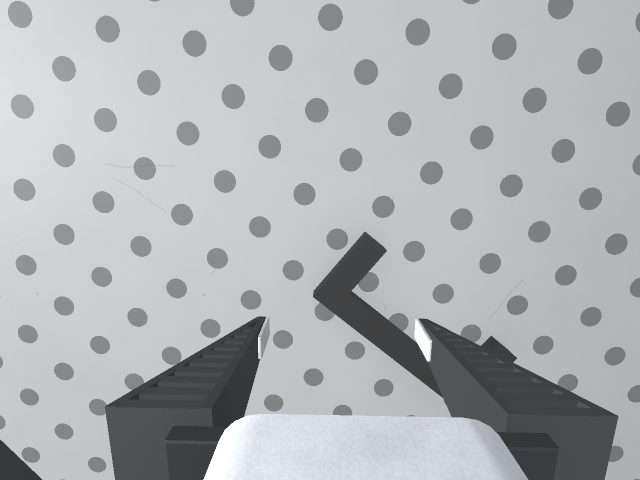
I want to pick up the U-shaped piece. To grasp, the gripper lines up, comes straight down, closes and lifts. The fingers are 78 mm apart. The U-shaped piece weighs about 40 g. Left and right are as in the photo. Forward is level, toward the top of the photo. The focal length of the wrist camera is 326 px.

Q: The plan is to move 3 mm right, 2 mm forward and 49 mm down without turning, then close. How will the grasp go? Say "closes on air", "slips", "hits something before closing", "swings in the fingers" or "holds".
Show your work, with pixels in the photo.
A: Open fingertips: [285, 290] and [399, 292]
Their height above the table: 8 mm
Way in: clear.
The fingers overlap it by 4 mm from their tips.
Width at the pads: 30 mm
Once gripped, the pads press on it about 20° from head-on.
Weight: about 40 g
Center of mass: [405, 333], 59 mm horizontally from the middle of where it's gripped
The pads can hold that.
Answer: holds
